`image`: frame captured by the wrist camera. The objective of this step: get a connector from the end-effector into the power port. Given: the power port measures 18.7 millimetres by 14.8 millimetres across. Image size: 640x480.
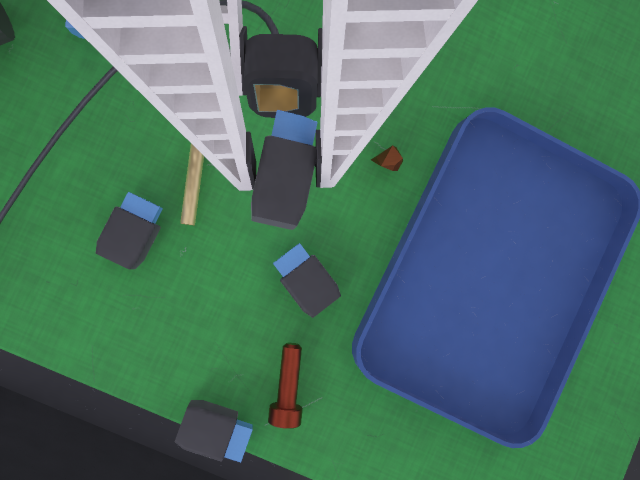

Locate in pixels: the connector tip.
(295, 121)
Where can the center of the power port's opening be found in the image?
(277, 98)
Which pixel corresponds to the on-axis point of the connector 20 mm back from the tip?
(283, 176)
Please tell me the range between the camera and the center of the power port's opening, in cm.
20.5 cm
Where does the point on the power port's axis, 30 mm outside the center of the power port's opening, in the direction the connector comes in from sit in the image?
(274, 175)
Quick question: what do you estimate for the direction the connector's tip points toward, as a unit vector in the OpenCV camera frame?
[0.20, -0.98, 0.08]
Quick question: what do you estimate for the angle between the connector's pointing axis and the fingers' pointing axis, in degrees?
104 deg
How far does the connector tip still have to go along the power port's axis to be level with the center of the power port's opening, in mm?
10.6 mm
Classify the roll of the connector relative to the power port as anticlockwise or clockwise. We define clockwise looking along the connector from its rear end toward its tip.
Clockwise
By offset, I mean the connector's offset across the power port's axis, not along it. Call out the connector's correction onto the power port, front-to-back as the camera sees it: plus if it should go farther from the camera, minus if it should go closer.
+3.2 mm
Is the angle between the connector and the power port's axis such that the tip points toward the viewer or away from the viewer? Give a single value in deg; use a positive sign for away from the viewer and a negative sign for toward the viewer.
-11
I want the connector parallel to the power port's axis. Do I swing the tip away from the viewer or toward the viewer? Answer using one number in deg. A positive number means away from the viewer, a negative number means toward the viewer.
11
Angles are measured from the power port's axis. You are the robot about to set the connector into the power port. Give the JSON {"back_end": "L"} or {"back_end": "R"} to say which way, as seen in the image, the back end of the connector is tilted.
{"back_end": "L"}
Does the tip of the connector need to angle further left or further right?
Further left
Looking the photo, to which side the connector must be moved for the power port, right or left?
Left
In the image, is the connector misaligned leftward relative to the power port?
No
